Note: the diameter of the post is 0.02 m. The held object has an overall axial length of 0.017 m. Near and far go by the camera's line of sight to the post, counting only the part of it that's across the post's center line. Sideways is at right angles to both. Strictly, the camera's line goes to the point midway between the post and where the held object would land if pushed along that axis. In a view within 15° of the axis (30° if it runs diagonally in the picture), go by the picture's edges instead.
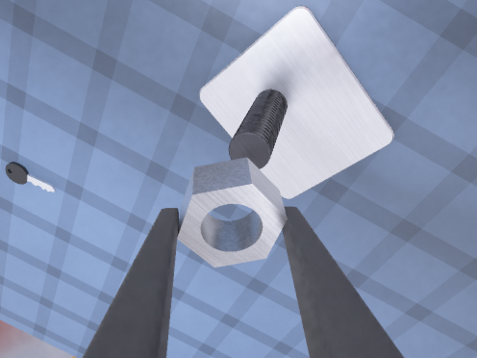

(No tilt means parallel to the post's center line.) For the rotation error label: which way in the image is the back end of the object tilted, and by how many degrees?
Right, 16°
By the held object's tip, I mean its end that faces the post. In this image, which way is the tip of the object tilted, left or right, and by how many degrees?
Left, 16 degrees
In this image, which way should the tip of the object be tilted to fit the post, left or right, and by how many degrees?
Right, 16 degrees
